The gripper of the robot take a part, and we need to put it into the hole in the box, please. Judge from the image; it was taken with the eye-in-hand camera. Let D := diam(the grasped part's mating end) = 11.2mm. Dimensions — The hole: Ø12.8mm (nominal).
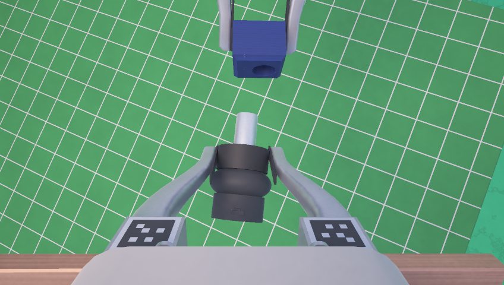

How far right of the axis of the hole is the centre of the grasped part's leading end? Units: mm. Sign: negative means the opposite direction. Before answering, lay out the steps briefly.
Leading end at [247, 115], hole at [263, 70]
Gap along the axis ≈ 24.8 mm
Pushed straight in, it lands at [247, 71]
Its miss has a component of 16.0 px left
Scale that way ≈ 1.86 px/mm
Offset = 16.0 / 1.86 = 8.6 mm
Answer: -8.6

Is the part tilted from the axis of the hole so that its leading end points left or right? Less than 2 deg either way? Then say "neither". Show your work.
Leading end at [247, 115]
50 mm back along its center line: [237, 213]
If it were straight, that would be at [246, 213]
The difference has a component of 9.4 px left
At about 2.05 px/mm, that's 9.4 / 2.05 = 4.6 mm
Its rear end leans asin(4.6 / 50) = 5° that way, so its leading end points right
Answer: Right
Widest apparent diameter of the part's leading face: 20 px
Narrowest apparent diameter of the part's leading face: 6 px
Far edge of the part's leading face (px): [247, 118]
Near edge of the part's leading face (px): [247, 112]
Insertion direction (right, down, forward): [0.00, -0.98, 0.21]
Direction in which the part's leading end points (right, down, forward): [0.09, -0.98, 0.20]
